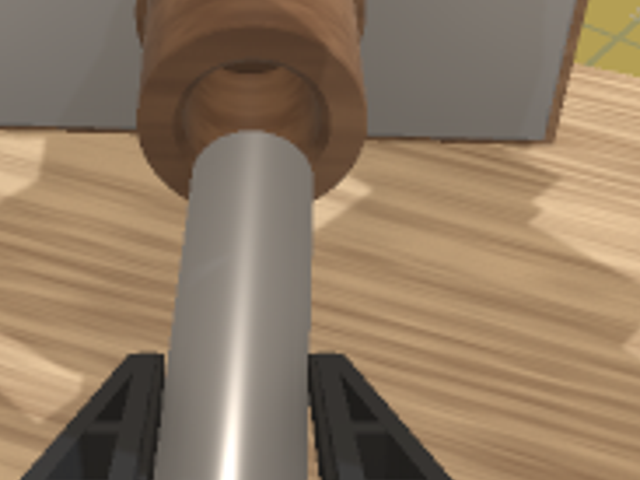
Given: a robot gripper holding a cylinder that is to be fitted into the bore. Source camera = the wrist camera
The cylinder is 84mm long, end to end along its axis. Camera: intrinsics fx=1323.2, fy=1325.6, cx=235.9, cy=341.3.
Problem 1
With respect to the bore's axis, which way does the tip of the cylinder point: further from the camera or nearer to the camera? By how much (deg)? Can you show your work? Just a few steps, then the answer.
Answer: Tip at [253, 174]
50 mm back along its center line: [235, 405]
If it were straight, that would be at [256, 404]
The difference has a component of 0.5 px further from the camera
At about 5.27 px/mm, that's 0.5 / 5.27 = 0.1 mm
Its back end leans asin(0.1 / 50) = 0° that way
So: 0 degrees
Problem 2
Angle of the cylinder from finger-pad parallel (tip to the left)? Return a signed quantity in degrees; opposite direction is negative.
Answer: -3
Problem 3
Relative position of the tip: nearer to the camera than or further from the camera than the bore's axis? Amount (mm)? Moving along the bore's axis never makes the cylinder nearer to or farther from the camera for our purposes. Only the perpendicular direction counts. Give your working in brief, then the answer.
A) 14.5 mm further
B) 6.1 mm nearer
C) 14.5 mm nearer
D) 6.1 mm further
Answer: Tip at [253, 174], bore at [252, 127]
Gap along the axis ≈ 4.1 mm
Pushed straight in, it lands at [253, 158]
Its miss has a component of 31.7 px further from the camera
Scale that way ≈ 5.21 px/mm
Offset = 31.7 / 5.21 = 6.1 mm
So: D
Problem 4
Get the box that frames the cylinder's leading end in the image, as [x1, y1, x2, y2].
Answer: [205, 134, 300, 211]
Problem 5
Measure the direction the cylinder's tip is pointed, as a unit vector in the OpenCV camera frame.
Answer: [0.06, -0.69, 0.72]
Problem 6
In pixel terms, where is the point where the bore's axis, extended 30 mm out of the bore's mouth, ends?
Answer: [253, 250]
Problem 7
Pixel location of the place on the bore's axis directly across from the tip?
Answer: [252, 142]
